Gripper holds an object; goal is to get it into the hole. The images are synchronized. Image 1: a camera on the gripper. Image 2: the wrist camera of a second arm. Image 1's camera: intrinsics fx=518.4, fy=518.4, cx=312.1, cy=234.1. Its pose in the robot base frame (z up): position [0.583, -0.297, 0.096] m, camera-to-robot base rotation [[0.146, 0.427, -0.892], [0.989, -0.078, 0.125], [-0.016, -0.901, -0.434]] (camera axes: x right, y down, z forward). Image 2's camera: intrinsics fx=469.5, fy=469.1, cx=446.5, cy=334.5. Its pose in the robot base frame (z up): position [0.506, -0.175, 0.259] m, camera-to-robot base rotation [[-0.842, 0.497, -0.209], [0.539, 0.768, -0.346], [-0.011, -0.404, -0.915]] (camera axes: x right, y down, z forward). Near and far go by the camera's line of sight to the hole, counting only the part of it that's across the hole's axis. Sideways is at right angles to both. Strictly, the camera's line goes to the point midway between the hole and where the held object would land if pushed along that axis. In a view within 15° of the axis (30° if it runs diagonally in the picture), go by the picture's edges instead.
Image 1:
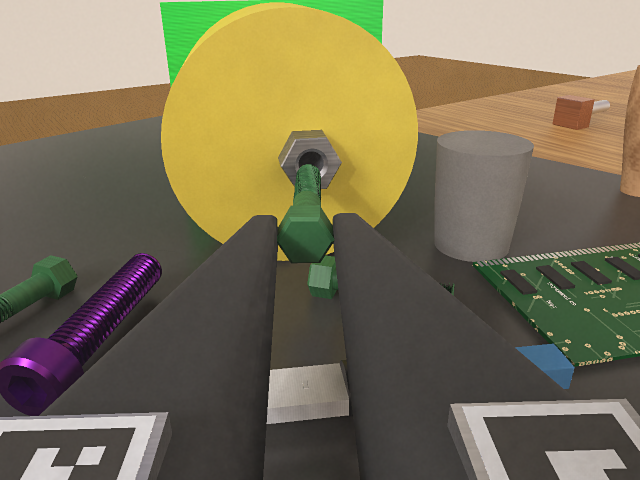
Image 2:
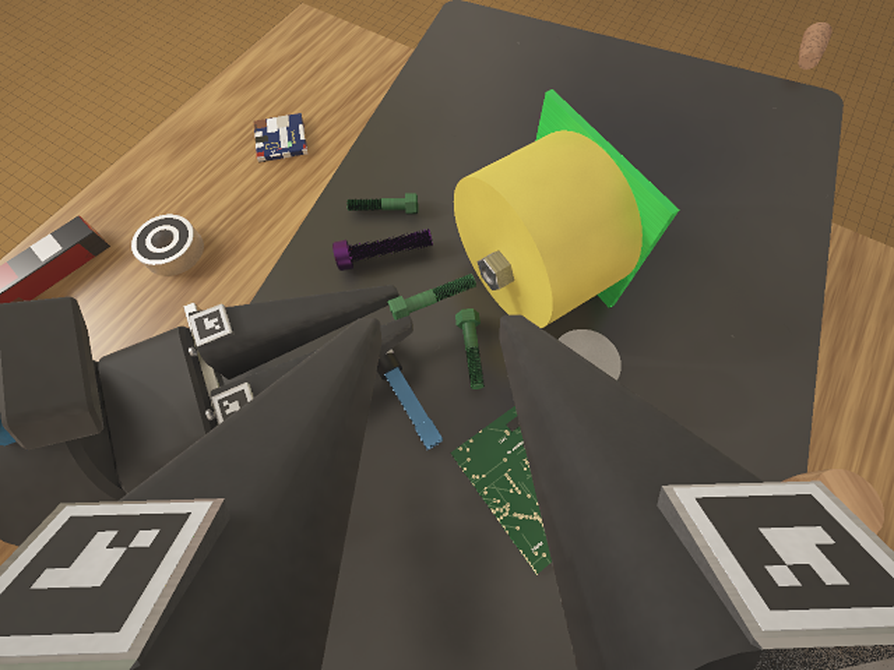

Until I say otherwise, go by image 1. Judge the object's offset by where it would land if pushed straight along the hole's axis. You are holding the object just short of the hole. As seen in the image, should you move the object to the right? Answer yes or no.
Yes
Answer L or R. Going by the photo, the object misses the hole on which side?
L
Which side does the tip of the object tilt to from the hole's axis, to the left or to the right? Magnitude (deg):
9 degrees right
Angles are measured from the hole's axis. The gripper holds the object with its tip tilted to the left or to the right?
The tip is tilted to the right.
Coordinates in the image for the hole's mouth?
(311, 164)
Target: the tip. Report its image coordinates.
(308, 175)
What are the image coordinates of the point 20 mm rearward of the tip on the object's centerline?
(307, 199)
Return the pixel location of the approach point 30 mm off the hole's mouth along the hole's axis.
(327, 197)
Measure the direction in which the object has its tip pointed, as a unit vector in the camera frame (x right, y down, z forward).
[0.01, -0.44, 0.90]
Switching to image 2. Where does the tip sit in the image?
(473, 280)
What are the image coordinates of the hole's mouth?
(487, 275)
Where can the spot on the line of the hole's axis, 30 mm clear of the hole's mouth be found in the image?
(440, 302)
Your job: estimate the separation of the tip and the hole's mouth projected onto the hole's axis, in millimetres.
7.5
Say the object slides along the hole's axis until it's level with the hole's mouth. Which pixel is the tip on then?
(485, 273)
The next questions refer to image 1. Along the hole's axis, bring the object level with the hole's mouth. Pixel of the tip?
(305, 168)
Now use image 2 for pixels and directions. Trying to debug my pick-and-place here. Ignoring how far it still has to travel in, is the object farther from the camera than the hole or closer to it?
Farther
